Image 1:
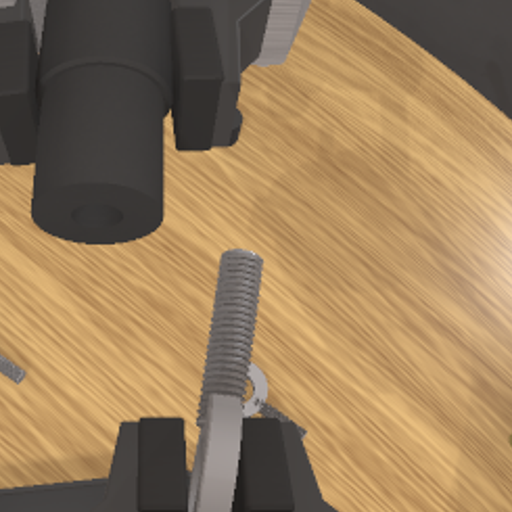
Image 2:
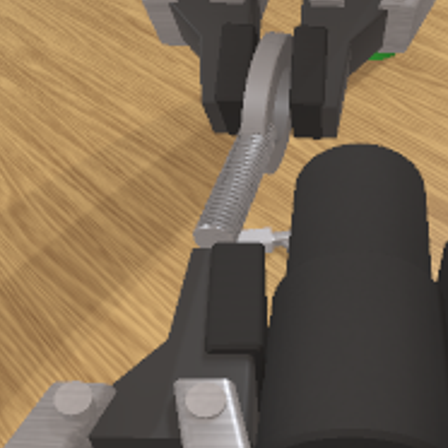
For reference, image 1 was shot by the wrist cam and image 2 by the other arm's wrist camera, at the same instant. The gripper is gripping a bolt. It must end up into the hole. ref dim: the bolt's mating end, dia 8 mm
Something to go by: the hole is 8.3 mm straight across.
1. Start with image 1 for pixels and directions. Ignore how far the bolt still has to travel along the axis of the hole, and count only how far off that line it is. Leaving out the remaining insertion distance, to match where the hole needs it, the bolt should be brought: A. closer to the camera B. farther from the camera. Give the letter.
A
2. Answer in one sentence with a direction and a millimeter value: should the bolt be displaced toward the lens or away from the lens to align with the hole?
It should be displaced 14.9 mm toward the lens.
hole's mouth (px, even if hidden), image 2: (359, 194)
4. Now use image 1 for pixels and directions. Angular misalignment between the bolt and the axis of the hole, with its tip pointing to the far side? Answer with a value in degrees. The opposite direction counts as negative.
1
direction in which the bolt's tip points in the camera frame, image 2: [-0.22, 0.71, -0.67]
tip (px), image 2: (213, 241)
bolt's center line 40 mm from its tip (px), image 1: (210, 479)
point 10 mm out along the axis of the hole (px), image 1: (94, 273)
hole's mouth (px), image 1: (97, 216)
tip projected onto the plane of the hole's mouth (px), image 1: (241, 254)
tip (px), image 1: (242, 258)
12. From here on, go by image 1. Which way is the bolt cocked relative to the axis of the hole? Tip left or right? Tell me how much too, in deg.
right, 9 degrees
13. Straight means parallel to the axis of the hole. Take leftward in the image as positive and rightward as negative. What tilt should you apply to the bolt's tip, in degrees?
9°
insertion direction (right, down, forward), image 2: [-0.06, 0.72, -0.69]
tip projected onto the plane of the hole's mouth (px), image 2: (212, 244)
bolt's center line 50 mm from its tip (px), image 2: (281, 81)
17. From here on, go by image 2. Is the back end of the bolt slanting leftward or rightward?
It slants rightward.
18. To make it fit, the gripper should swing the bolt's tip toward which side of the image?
Right
